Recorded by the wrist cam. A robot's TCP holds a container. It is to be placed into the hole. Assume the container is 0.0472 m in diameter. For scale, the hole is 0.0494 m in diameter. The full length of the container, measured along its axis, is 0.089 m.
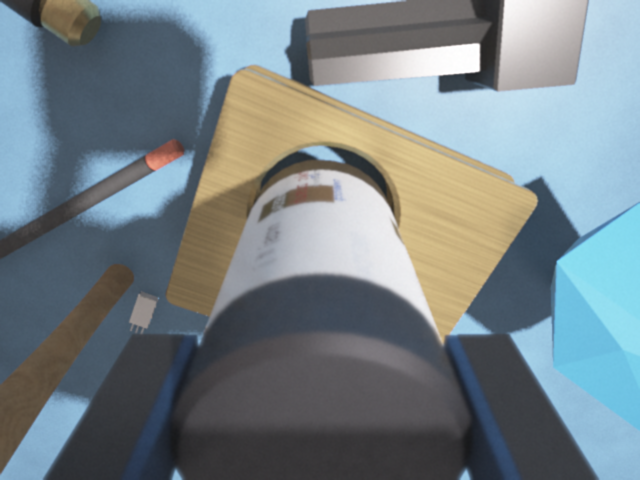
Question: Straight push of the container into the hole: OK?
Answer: Not yet. Shift the container 1.0 mm right and 1.2 mm closer to the camera. Then push it straight in.

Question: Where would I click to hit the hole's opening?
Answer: (323, 218)

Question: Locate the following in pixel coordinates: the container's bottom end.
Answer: (321, 226)

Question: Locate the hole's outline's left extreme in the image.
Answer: (252, 218)

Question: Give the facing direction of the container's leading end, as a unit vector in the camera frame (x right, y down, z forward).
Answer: [0.00, -0.43, 0.90]

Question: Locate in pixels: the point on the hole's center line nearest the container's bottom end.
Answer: (323, 222)

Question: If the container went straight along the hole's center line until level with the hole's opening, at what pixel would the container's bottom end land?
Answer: (321, 221)

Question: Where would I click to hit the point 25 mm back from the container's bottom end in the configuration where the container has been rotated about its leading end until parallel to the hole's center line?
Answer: (321, 262)
